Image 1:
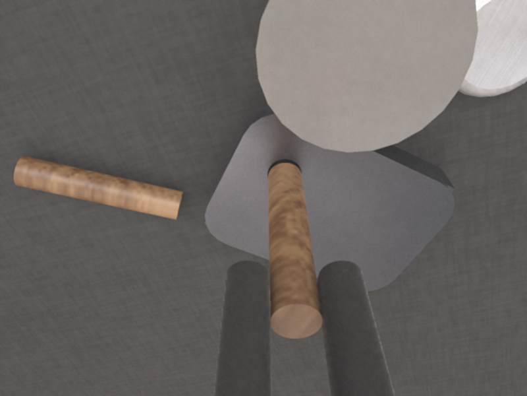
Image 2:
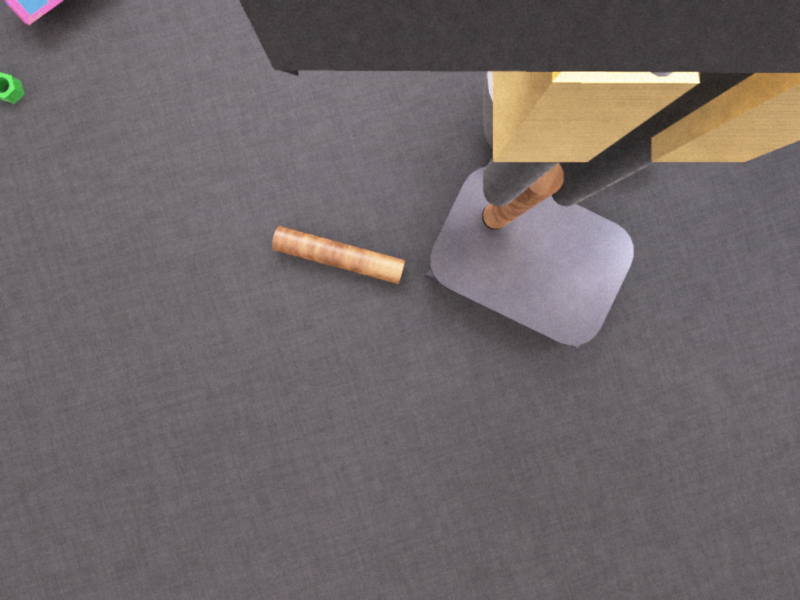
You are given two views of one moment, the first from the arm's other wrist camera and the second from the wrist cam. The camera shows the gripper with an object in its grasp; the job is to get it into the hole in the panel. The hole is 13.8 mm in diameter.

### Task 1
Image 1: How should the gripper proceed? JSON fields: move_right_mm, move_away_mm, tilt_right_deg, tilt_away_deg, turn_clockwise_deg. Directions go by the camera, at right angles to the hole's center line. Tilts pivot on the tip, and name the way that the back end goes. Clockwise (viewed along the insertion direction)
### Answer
{"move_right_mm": 0.0, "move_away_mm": 0.0, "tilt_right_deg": 0, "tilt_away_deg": 0, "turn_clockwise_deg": 0}
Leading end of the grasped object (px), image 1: (284, 177)
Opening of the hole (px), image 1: (284, 174)
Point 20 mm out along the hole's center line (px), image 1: (286, 202)
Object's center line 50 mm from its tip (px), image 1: (291, 265)
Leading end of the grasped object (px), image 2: (496, 215)
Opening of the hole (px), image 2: (495, 216)
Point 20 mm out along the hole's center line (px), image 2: (505, 208)
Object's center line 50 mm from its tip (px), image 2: (526, 191)
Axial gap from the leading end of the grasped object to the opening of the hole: 2.7 mm
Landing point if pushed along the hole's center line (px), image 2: (495, 216)
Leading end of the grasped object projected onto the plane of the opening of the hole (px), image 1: (284, 174)
